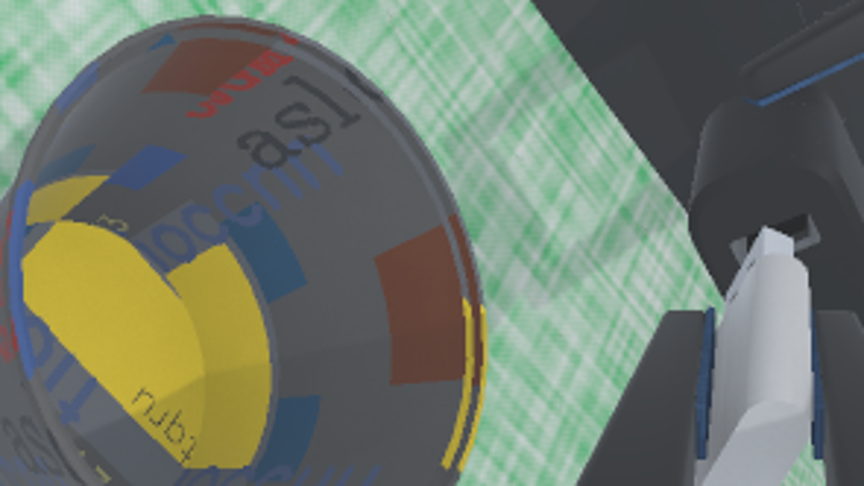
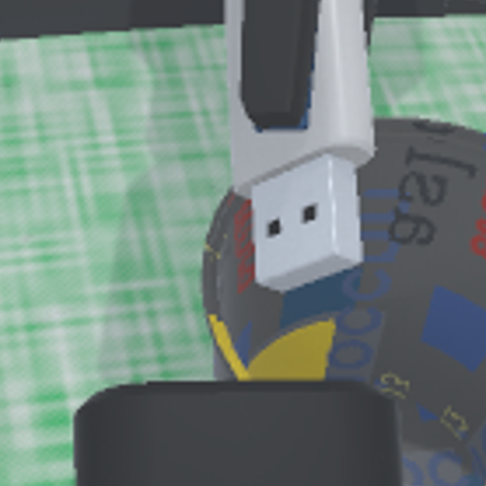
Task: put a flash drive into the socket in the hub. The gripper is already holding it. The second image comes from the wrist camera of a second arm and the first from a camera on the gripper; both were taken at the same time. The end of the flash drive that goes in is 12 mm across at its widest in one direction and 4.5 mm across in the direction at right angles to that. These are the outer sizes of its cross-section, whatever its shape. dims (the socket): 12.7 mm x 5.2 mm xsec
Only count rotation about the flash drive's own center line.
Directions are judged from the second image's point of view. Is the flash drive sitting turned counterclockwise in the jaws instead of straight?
yes

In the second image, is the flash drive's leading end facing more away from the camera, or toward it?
toward

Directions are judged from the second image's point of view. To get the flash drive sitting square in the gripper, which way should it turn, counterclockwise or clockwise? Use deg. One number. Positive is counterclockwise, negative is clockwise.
-26

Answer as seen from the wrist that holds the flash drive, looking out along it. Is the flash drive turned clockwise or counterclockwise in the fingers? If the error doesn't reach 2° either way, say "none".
clockwise
